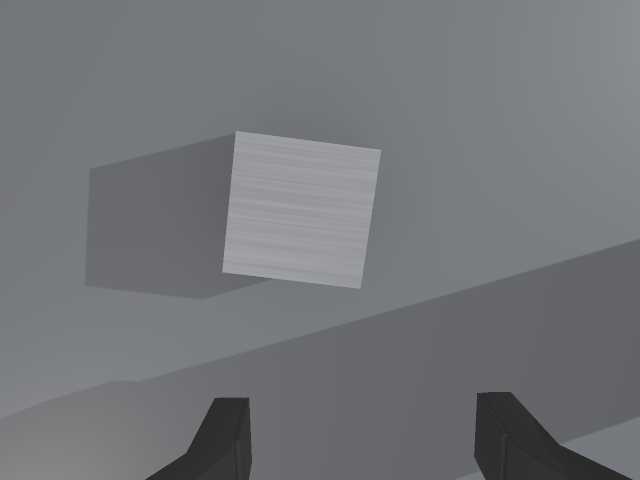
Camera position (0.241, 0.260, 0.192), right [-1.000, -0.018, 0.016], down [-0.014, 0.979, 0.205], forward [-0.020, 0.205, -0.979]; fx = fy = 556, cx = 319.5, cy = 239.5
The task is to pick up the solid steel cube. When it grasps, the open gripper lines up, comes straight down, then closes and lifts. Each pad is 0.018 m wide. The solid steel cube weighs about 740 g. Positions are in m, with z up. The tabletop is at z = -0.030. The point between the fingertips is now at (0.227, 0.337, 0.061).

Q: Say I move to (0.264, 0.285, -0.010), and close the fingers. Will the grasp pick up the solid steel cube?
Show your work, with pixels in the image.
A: Open fingertips: (166, 194) and (326, 191)
Their height above the table: 0.020 m
Way in: a finger hits the solid steel cube at (331, 173).
Answer: No

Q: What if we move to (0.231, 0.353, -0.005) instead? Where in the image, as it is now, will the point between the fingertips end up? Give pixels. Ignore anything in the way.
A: (334, 371)

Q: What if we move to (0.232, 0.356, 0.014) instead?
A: (333, 404)

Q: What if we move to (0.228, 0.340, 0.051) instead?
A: (353, 418)

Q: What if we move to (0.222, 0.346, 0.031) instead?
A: (368, 402)

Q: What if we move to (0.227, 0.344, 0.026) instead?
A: (352, 388)

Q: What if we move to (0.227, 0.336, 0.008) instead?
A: (349, 343)

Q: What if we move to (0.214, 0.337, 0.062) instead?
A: (412, 428)

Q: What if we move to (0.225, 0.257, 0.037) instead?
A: (369, 112)
